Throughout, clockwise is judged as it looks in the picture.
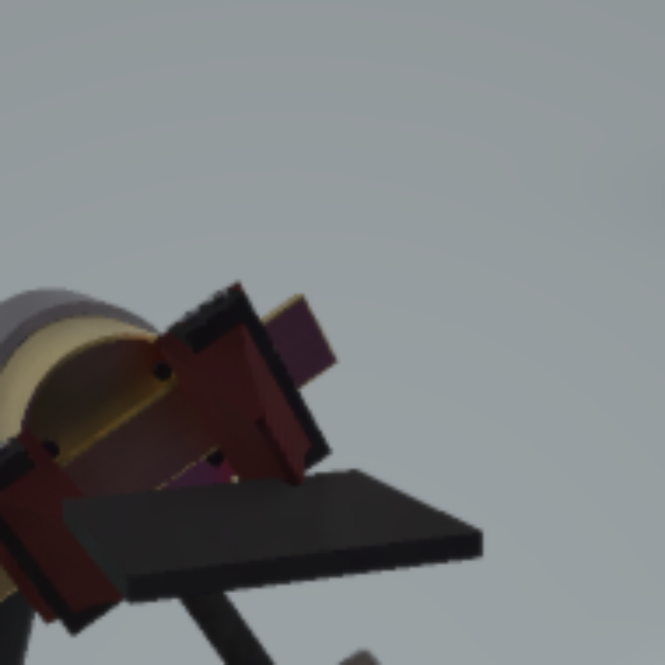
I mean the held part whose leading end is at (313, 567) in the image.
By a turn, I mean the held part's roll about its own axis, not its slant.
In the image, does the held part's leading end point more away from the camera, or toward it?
Toward
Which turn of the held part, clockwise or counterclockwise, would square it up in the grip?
Counterclockwise
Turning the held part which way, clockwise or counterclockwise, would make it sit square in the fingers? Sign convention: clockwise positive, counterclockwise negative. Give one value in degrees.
-29
